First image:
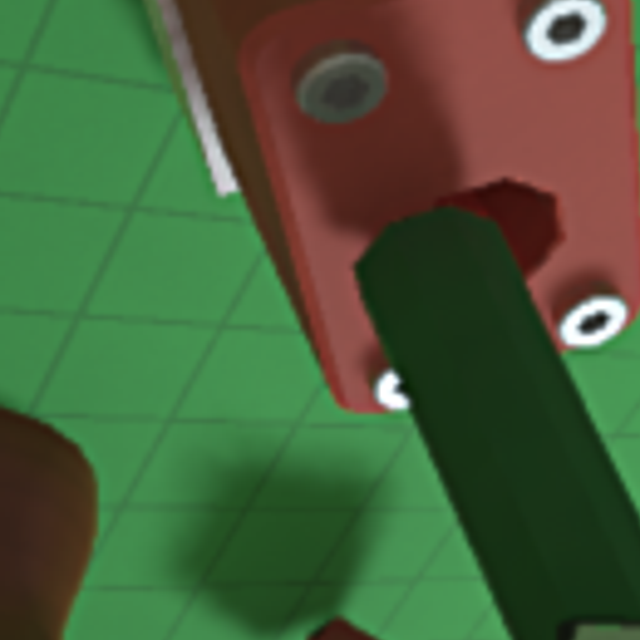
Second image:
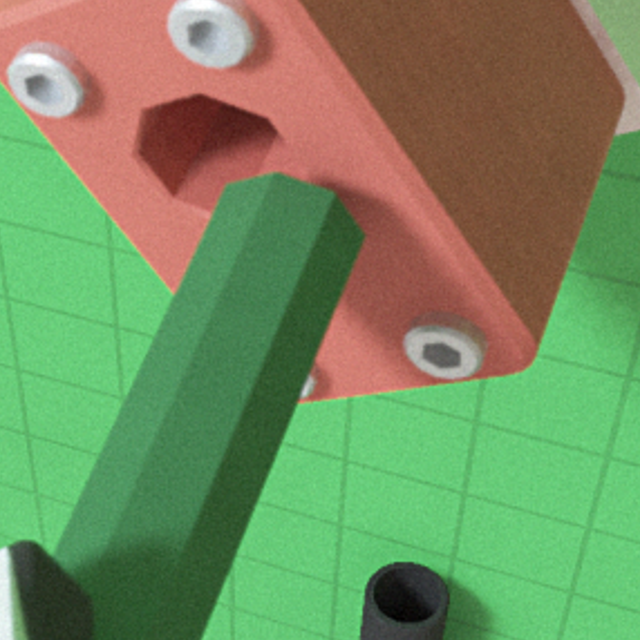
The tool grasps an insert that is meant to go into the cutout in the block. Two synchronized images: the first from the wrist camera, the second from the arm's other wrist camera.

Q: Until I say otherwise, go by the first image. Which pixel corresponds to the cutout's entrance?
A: [483, 243]

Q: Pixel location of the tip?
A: [425, 255]

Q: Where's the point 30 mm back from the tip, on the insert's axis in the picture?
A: [586, 601]

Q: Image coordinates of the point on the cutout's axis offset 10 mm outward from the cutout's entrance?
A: [535, 346]

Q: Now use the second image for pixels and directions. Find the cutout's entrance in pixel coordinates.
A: [217, 162]

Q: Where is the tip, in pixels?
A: [291, 222]

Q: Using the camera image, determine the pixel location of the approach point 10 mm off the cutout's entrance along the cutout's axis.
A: [167, 265]

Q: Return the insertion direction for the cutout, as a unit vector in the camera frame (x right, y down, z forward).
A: [0.42, -0.77, 0.49]

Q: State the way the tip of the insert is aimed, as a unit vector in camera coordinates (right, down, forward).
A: [0.41, -0.76, 0.50]

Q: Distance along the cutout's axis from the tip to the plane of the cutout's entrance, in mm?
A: 3 mm

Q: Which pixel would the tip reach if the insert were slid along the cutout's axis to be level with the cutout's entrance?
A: [305, 192]

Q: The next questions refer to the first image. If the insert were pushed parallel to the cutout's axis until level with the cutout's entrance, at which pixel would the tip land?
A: [410, 225]

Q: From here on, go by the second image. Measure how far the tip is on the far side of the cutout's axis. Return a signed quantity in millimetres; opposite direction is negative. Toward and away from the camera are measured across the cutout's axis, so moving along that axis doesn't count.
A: -1

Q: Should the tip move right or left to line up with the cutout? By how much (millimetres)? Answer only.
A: Left, 6 mm

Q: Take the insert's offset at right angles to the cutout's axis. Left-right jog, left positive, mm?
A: 6 mm

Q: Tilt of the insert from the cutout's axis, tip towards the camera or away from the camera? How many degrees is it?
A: Away, 1°

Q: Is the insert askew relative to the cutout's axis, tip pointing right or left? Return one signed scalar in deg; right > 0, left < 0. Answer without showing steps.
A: -1

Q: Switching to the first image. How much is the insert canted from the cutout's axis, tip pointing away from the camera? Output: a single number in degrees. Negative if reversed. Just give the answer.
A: 0
